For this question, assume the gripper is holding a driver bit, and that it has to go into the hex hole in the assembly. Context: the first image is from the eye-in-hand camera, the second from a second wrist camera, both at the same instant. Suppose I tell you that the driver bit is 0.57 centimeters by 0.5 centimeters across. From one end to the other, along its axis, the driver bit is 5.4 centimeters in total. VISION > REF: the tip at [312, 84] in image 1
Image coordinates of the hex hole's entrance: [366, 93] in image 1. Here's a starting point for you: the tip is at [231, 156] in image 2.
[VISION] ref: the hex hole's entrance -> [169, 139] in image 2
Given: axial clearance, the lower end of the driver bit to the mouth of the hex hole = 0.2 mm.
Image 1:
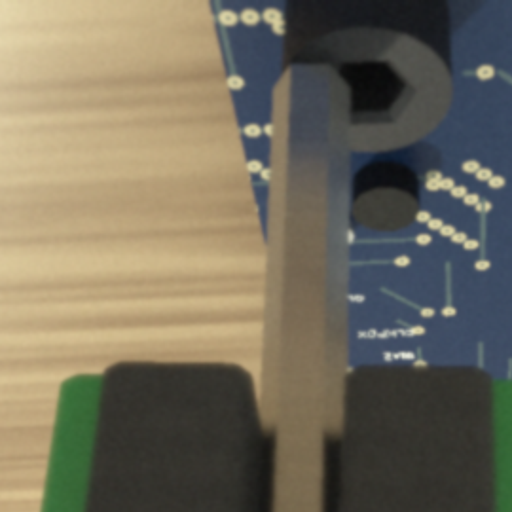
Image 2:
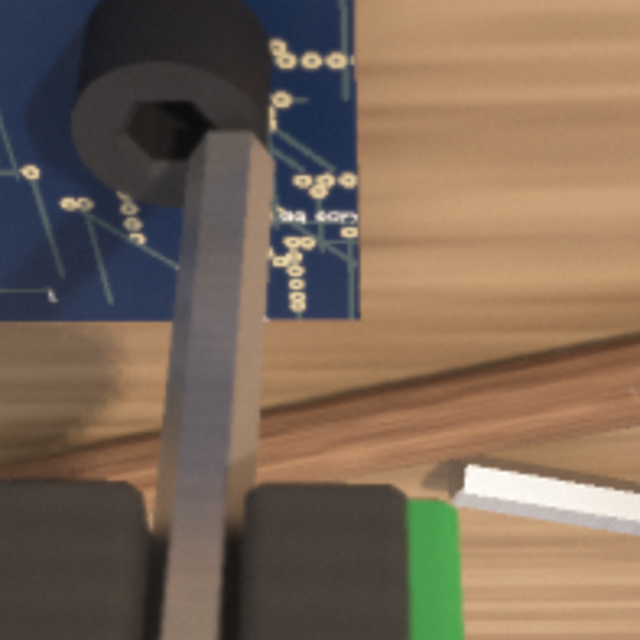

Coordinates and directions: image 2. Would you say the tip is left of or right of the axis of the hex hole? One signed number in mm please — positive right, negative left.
+4.2
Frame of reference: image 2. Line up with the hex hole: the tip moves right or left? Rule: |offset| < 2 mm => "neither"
left
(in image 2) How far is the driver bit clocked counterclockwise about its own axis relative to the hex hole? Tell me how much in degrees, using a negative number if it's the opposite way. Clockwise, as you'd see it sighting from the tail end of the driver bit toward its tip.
-3
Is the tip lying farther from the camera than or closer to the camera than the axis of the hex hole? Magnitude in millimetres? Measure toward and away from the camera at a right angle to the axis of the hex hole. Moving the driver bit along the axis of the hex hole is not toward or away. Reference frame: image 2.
farther, 0.6 mm
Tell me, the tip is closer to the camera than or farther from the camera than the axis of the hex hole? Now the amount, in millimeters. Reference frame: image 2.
farther, 0.6 mm
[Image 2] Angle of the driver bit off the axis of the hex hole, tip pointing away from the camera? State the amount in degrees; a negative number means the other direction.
+2
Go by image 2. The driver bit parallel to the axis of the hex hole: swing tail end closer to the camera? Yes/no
no
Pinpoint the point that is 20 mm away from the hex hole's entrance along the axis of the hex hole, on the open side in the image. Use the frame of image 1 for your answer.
[366, 312]
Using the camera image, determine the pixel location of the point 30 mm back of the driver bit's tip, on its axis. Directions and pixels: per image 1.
[302, 442]
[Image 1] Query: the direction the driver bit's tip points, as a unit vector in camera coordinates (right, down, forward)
[-0.01, -0.90, 0.44]
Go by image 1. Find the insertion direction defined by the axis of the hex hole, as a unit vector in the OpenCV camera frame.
[-0.01, -0.88, 0.47]
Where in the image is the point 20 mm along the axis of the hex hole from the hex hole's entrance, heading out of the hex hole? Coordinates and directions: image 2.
[144, 386]
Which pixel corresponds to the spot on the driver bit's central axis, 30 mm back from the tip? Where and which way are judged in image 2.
[201, 538]
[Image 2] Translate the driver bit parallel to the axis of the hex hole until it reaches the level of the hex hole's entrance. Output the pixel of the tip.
[232, 154]
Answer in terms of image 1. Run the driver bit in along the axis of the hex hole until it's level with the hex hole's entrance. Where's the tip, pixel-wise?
[312, 82]
